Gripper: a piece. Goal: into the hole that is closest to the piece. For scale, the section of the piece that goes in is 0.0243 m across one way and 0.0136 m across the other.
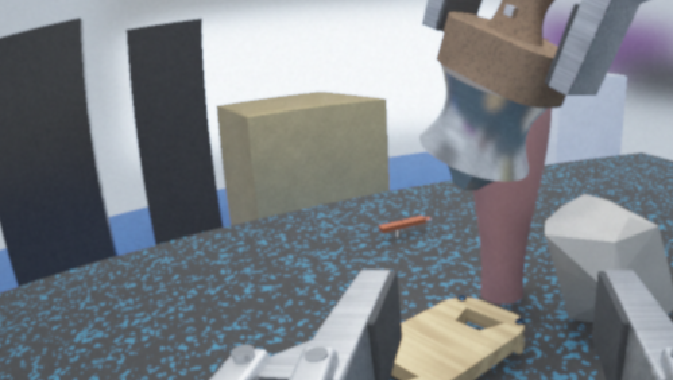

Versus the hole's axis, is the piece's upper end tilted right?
Yes

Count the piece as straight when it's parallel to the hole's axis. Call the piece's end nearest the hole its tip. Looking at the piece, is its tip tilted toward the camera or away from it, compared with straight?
away

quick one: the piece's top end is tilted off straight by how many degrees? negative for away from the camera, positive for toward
+12°

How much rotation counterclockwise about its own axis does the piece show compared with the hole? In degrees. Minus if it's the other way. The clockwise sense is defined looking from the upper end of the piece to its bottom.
-1

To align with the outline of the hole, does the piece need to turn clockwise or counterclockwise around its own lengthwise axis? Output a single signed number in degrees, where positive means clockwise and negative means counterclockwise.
-1

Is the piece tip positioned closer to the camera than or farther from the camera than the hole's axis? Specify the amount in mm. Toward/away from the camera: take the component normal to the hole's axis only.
Closer, 10.2 mm

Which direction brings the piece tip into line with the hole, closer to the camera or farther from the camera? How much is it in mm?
Farther, 10.2 mm
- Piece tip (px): (463, 185)
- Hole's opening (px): (476, 320)
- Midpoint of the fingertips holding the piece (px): (504, 55)

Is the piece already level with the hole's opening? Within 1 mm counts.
No
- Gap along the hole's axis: 69.5 mm
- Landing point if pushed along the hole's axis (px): (463, 331)
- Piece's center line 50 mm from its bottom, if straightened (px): (464, 63)
